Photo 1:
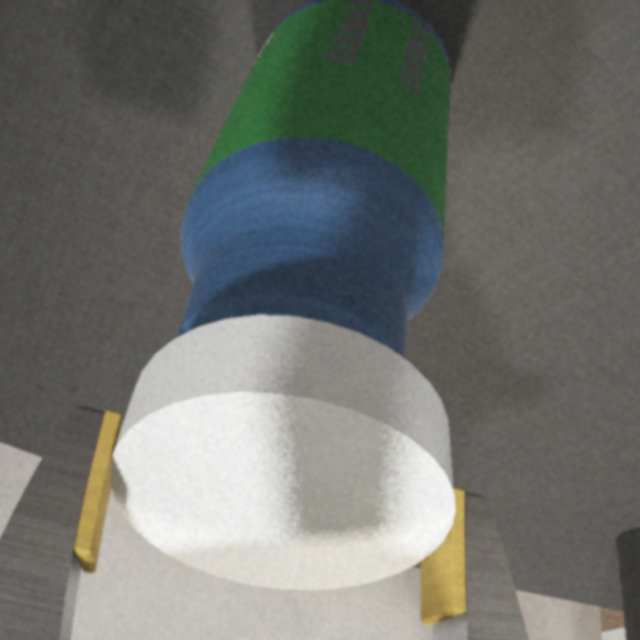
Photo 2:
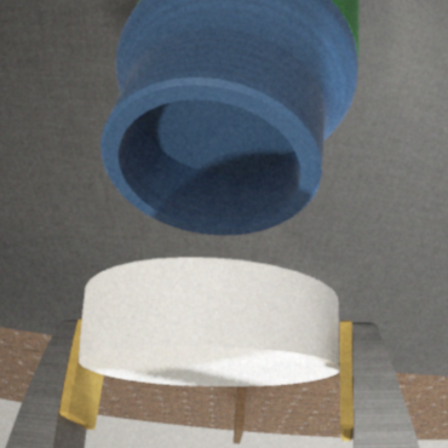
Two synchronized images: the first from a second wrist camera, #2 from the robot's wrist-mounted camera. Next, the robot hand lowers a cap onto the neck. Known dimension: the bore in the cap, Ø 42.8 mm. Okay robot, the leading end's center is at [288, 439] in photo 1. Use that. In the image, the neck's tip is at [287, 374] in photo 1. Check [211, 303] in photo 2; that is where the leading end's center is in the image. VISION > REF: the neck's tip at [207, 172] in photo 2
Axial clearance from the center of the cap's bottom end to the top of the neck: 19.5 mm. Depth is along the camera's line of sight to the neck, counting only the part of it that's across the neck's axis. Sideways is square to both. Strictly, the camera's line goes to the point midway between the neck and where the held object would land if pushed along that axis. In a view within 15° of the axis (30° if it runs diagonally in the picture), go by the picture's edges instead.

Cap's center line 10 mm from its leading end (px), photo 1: [281, 497]
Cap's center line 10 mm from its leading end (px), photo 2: [209, 357]
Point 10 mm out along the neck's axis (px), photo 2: [197, 216]
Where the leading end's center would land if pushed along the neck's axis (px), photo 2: [225, 217]
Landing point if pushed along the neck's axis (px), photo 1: [304, 330]
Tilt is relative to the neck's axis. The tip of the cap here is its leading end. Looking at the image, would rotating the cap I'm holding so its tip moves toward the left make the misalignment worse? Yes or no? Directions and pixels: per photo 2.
Yes
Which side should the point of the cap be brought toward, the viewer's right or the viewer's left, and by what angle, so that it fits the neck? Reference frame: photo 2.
The viewer's right, 6°
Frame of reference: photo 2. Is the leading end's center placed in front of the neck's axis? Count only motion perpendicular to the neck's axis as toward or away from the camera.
No
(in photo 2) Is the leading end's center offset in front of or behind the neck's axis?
Behind
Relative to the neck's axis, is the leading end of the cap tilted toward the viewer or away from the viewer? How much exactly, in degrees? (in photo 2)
Toward, 10 deg
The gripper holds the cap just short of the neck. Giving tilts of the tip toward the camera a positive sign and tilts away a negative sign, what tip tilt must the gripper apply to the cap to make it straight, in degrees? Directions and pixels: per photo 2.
-10°
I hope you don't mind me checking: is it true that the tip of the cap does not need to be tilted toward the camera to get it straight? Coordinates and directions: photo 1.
No
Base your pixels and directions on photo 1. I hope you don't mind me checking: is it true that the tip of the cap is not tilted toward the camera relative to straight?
Yes
